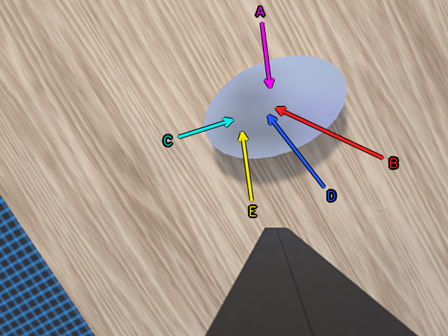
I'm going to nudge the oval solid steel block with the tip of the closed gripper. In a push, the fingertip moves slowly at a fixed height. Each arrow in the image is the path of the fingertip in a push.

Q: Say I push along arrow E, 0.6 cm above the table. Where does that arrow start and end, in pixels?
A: From (251, 199) to (242, 132)

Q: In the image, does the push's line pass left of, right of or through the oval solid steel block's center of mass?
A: Left of it

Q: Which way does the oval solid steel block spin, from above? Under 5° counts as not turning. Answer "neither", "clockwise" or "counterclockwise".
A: clockwise
